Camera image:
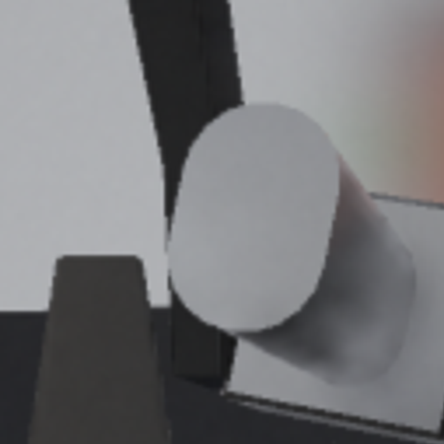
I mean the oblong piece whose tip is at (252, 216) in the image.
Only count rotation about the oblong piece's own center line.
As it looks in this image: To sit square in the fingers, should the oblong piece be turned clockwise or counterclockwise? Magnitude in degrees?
11.1° counterclockwise
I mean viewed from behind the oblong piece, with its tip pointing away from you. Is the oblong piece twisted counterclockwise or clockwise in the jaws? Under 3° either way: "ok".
Counterclockwise
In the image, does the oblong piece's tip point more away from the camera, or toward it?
Toward
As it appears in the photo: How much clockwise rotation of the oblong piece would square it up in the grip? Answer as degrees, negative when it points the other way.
-11.1
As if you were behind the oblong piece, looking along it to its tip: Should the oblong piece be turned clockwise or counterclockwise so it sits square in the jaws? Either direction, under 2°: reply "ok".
Clockwise
